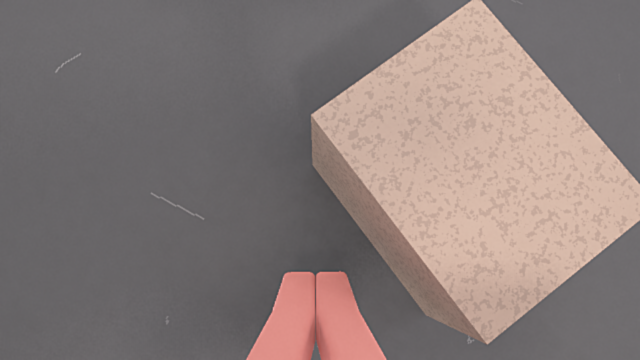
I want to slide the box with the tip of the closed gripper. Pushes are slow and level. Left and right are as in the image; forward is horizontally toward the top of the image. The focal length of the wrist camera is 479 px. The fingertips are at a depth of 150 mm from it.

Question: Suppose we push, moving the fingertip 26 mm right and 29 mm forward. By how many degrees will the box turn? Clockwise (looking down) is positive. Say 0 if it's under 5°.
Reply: 8
